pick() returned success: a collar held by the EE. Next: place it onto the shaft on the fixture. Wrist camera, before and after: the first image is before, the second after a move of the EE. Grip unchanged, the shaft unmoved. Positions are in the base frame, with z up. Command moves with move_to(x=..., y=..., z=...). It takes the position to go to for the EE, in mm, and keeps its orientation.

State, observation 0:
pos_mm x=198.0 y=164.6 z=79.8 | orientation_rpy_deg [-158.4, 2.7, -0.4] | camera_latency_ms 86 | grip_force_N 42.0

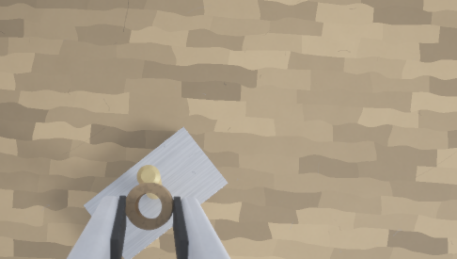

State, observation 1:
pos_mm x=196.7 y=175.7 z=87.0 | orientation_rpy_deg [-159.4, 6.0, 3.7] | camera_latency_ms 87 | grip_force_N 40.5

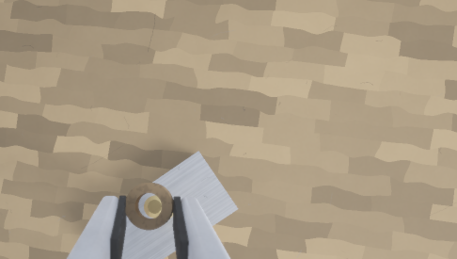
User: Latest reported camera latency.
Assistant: 87 ms
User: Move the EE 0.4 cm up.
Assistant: move_to(x=196.7, y=175.7, z=91.0)
